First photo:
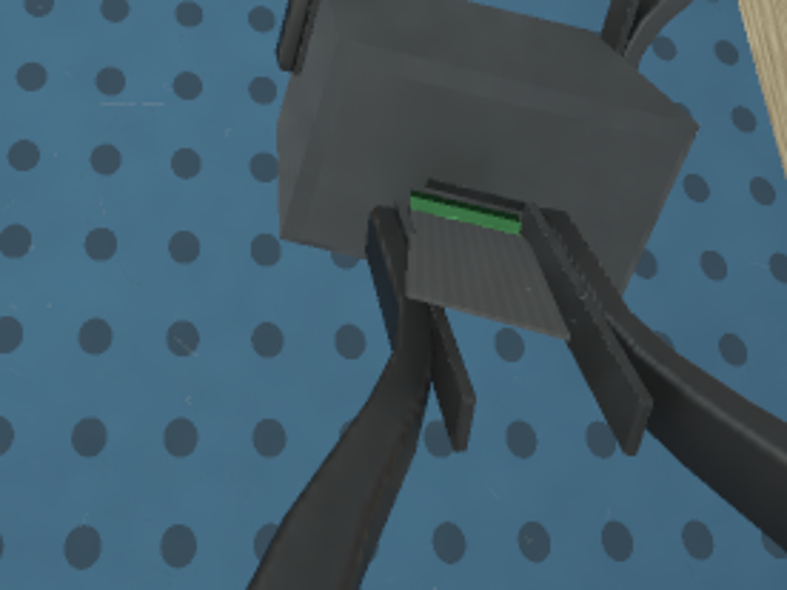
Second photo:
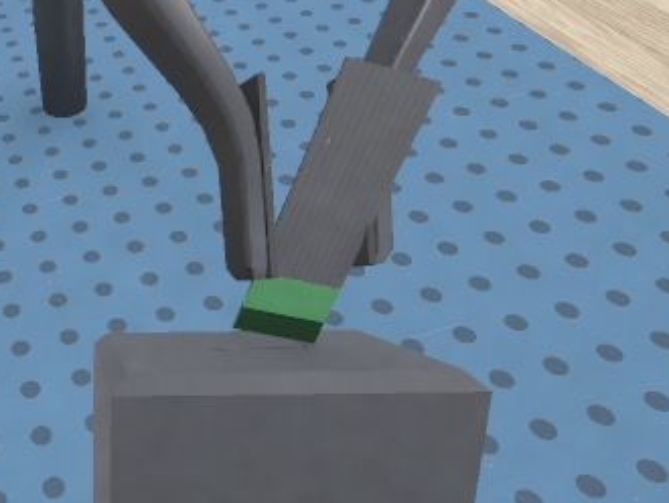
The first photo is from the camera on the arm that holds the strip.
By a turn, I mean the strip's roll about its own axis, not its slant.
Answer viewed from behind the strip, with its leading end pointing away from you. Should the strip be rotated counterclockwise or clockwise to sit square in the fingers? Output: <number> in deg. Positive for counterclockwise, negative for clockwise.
9
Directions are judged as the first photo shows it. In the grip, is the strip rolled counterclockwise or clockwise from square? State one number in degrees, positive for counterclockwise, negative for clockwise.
-9
